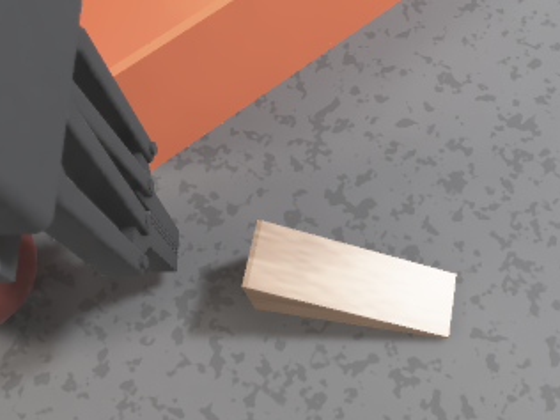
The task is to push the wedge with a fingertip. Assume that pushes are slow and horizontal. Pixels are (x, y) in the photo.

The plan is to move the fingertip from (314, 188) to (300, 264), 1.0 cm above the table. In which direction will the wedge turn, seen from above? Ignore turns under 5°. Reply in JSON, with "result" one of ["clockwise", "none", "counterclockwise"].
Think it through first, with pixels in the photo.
In the photo, it goes mostly down.
The center of mass is at (329, 281).
The push's line passes left of the center of mass.
Pushing down, left of the center of mass, turns it counterclockwise.
Answer: {"result": "counterclockwise"}
